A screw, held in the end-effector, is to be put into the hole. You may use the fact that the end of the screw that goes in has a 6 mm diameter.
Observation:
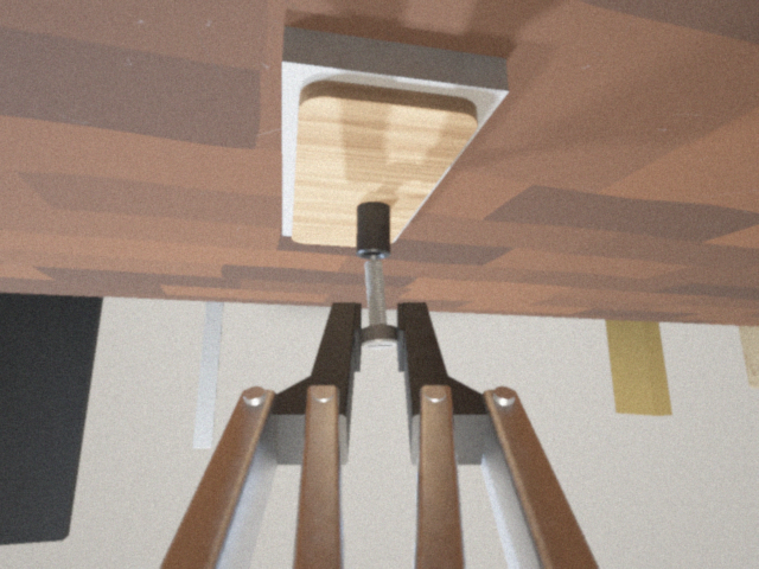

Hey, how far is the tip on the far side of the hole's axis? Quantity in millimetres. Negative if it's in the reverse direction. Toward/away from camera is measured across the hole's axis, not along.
-0.5
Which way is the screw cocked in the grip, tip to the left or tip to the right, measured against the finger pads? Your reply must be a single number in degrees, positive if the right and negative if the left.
-4
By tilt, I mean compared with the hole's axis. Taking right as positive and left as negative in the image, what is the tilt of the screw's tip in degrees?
-4°
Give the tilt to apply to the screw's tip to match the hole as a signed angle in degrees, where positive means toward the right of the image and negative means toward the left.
+4°
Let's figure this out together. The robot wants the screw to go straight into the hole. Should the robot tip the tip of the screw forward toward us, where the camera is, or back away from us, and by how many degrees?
Forward toward us, 8 degrees.
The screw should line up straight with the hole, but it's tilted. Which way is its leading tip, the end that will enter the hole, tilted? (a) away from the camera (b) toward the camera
a
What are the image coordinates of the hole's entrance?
x=373, y=255
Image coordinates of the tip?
x=373, y=262
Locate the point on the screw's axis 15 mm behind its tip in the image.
x=376, y=305
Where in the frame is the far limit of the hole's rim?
x=373, y=258
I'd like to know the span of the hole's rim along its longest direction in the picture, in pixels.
21
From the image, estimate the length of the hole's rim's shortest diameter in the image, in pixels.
6
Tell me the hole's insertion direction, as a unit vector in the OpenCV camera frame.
[0.00, -0.97, 0.24]
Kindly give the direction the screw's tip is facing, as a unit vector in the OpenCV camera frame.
[-0.08, -0.92, 0.38]
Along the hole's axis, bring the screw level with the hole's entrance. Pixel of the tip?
x=373, y=255
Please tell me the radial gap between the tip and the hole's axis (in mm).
0.5
